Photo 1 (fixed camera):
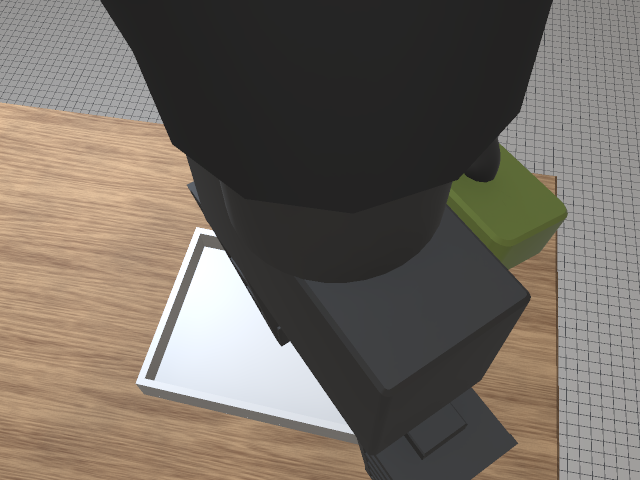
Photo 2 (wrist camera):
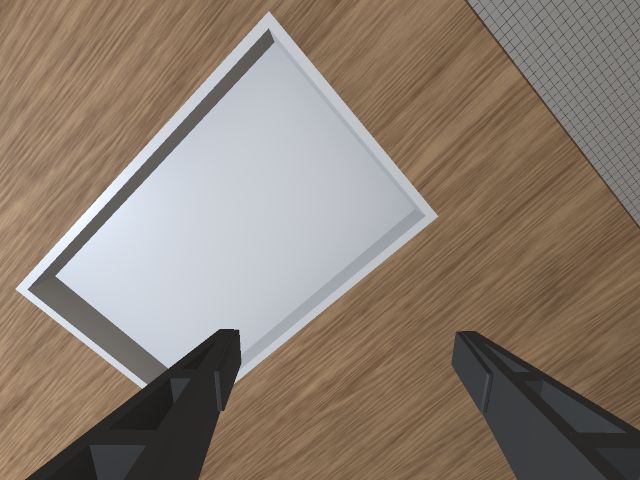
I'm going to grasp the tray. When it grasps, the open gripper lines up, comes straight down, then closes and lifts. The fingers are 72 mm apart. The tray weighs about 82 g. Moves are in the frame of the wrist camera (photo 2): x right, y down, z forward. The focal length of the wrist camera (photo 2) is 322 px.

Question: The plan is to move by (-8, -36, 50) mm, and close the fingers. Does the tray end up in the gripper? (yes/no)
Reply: no

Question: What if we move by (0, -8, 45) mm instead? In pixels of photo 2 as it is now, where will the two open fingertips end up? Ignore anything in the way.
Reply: (263, 298) and (414, 299)

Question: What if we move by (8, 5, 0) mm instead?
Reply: (265, 360) and (477, 361)

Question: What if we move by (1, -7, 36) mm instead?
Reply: (262, 304) and (422, 305)
